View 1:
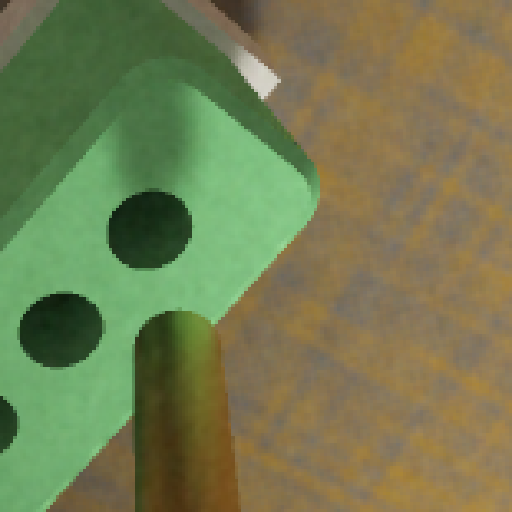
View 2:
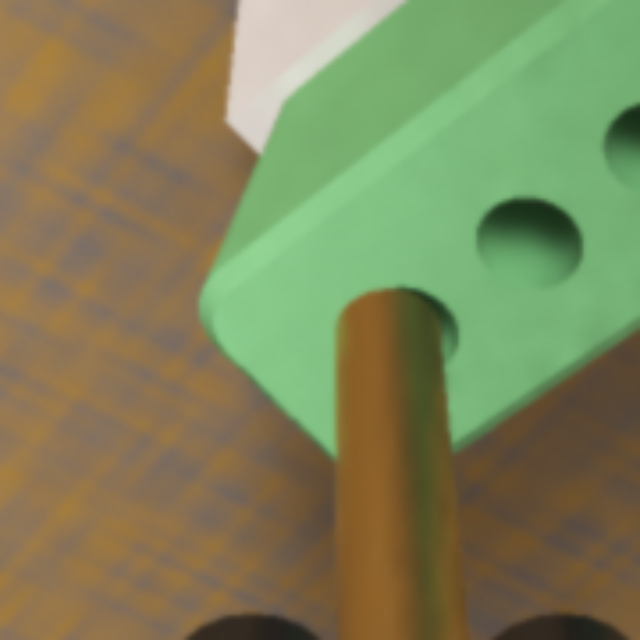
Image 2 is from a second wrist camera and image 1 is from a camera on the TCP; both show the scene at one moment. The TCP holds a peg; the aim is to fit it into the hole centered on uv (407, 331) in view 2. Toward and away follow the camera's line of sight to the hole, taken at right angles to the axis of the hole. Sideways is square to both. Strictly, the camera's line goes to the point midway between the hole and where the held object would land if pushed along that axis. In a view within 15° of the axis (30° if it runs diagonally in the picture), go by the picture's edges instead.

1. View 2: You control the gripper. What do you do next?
Tilt the peg's rear end 11° left, pivoting on its tip. Move the peg 1.9 mm right and 8.6 mm away from the camera. Then slide it straight in.
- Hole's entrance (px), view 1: (149, 230)
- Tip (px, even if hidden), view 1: (177, 344)
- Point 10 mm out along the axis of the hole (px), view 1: (167, 267)
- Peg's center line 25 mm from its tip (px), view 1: (185, 470)
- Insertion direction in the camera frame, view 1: [-0.22, -0.42, 0.88]
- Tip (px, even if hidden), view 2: (387, 327)
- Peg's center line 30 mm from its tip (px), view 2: (399, 559)
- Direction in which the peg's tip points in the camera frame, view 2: [0.00, -0.38, 0.93]
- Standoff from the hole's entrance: 12.1 mm
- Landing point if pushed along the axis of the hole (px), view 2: (407, 255)
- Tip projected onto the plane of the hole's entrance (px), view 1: (155, 295)
